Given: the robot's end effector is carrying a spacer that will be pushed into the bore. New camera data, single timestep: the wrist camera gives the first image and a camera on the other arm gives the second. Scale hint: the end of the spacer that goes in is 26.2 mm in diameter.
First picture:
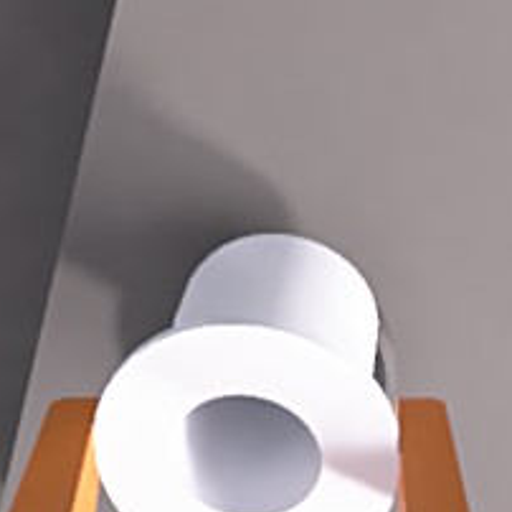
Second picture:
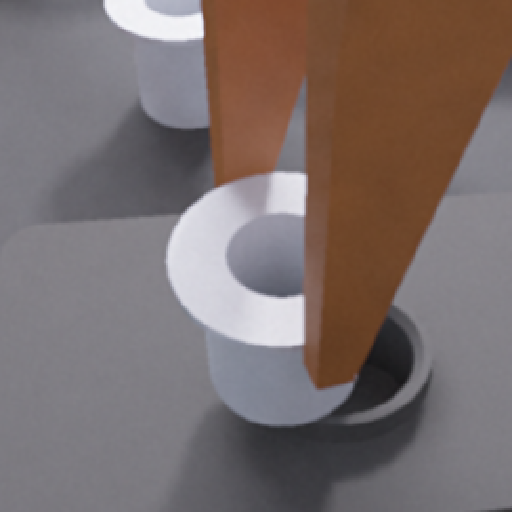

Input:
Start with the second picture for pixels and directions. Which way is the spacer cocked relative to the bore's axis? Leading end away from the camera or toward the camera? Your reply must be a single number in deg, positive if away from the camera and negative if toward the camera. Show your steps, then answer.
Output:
If it were straight, the spacer would be seen about 39° from end-on
It's seen about 34° from end-on
Its back end leans 39 - 34 = 5° toward the camera, so its leading end points away from the camera
So: +5
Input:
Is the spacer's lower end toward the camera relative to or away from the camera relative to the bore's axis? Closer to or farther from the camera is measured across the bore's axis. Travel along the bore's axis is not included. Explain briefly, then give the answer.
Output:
The second picture: leading end at (285, 362), bore at (342, 351)
The first picture: leading end at (278, 321), bore at (279, 382)
Let g be the gap along the axis, d the offset away from the second picture's camera, and s the offset to the right in the second picture
s ≈ -10.4 mm
In the second picture it looks -1.8 mm out along the axis: 0.64 g + 0.77 d + 0.03 s = -1.8
In the first picture it looks -0.4 mm across the axis (right is positive): 0.96 d - 0.29 s = -0.4
Solving: g = 2.0 mm, d = -3.6 mm
So: toward
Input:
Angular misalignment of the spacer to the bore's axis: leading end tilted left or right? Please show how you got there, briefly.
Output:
Leading end at (285, 362)
30 mm back along its center line: (283, 257)
If it were straight, that would be at (277, 245)
The difference has a component of 5.7 px right
At about 6.35 px/mm, that's 5.7 / 6.35 = 0.9 mm
Its back end leans asin(0.9 / 30) = 2° that way, so its leading end points left
So: left
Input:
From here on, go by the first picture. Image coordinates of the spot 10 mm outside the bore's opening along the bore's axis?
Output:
(277, 423)
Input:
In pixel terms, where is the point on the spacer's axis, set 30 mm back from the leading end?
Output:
(246, 453)
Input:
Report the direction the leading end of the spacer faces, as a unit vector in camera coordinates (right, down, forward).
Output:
[0.09, -0.51, 0.86]
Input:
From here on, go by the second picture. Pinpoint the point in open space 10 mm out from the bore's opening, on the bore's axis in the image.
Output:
(342, 315)
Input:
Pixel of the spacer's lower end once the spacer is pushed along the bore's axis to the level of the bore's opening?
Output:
(285, 369)
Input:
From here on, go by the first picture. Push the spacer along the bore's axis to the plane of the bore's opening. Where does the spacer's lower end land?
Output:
(279, 314)
